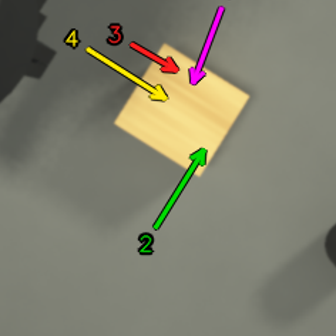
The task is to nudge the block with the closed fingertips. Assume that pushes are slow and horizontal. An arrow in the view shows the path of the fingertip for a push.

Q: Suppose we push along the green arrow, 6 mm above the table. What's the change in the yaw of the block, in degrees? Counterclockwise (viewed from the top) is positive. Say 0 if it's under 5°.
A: 19
